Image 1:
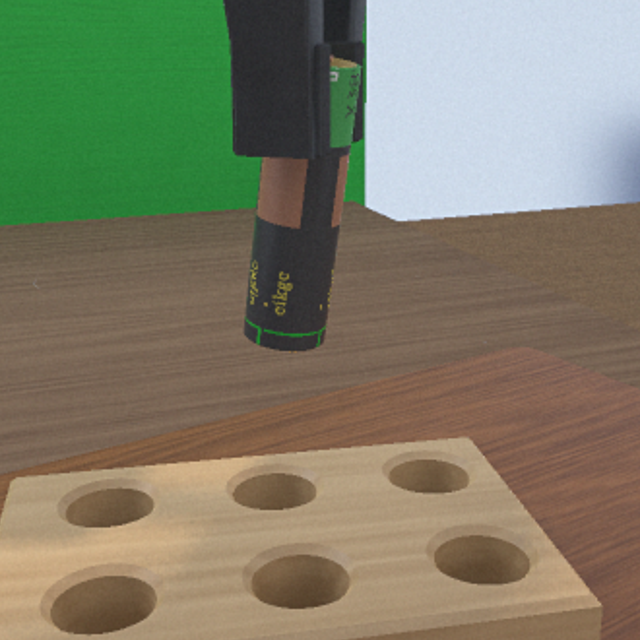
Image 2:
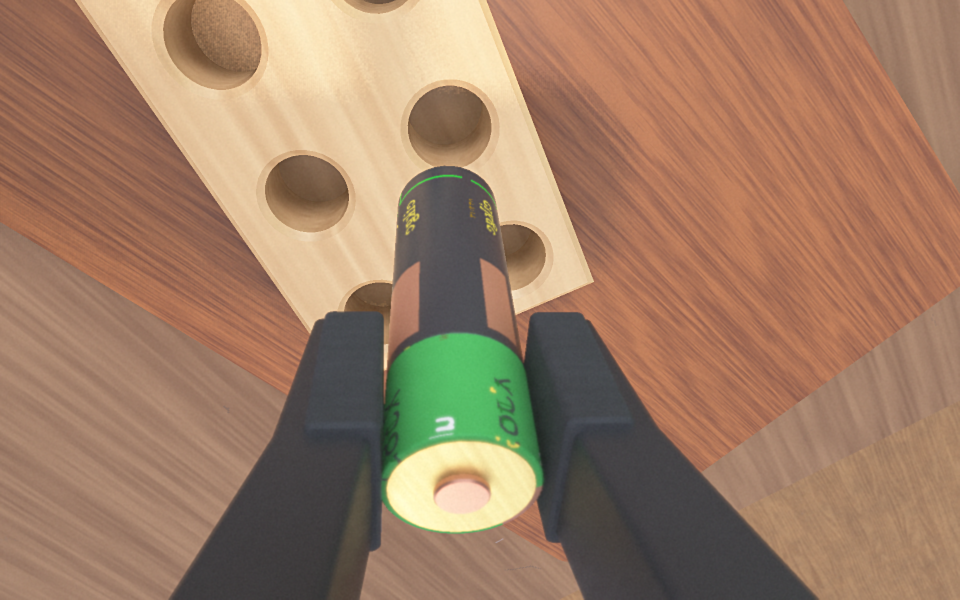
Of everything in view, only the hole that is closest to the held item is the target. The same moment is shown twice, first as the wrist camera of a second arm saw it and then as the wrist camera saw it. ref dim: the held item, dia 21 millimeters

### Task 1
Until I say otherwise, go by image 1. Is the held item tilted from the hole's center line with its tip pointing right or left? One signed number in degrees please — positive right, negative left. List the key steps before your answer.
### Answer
Tip at (284, 335)
30 mm back along its center line: (297, 224)
If it were straight, that would be at (282, 220)
The difference has a component of 15.1 px right
At about 4.05 px/mm, that's 15.1 / 4.05 = 3.7 mm
Its tail end leans asin(3.7 / 30) = 7° that way, so its tip points left
Final answer: -7

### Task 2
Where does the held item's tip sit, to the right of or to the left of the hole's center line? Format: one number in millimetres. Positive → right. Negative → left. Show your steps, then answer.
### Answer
Tip at (284, 335), hole at (274, 485)
Gap along the axis ≈ 45.2 mm
Pushed straight in, it lands at (286, 494)
Its miss has a component of 11.7 px right
Scale that way ≈ 3.68 px/mm
Offset = 11.7 / 3.68 = 3.2 mm
Final answer: 3.2

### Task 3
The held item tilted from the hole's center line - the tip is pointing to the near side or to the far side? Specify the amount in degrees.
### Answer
5 degrees to the far side

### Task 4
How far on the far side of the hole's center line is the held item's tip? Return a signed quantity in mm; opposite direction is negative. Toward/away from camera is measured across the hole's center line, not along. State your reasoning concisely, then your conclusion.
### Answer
Image 1: tip at (284, 335), hole at (274, 485)
Image 2: tip at (447, 209), hole at (450, 130)
Let g be the gap along the axis, d the offset away from image 1's camera, and s the offset to the right in image 1
s ≈ 3.2 mm
In image 1 it looks 37.8 mm out along the axis: 0.89 g + 0.46 d = 37.8
In image 2 it looks -5.0 mm across the axis (right is positive): 1.0 d + 0.04 s = -5.0
Solving: g = 45.1 mm, d = -5.1 mm
Final answer: -5.1

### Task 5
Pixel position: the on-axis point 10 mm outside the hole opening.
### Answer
(274, 452)

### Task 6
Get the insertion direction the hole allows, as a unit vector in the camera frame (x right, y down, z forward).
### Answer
[0.00, 0.96, 0.27]

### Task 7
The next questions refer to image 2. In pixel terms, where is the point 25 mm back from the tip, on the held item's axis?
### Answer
(450, 279)

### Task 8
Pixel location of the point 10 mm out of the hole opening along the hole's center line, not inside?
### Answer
(453, 141)

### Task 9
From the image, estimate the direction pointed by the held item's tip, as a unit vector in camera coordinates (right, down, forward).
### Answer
[-0.07, -0.62, 0.78]

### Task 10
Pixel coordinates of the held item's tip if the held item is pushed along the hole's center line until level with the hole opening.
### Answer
(436, 147)

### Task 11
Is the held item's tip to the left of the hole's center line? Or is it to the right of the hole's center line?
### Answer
left

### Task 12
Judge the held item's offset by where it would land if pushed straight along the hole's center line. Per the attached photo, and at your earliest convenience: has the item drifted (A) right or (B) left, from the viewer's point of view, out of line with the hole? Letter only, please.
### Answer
B
